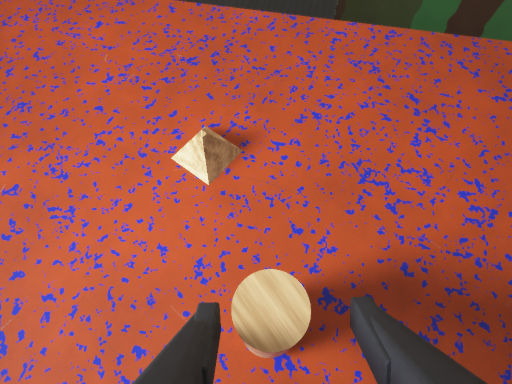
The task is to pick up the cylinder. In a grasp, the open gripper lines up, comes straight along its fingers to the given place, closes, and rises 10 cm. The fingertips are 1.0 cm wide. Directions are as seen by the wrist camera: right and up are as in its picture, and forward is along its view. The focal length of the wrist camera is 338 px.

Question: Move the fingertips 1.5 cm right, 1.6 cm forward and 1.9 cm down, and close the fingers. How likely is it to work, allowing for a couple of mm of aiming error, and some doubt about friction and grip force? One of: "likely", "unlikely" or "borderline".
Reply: unlikely

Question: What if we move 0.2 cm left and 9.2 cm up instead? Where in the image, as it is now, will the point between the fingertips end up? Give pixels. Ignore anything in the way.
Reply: [280, 82]

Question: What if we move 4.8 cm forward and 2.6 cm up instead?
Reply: [277, 233]

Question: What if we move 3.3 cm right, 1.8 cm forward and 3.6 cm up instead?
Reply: [355, 218]

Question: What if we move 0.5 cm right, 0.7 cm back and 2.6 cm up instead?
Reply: [298, 252]

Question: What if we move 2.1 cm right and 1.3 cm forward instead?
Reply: [330, 303]
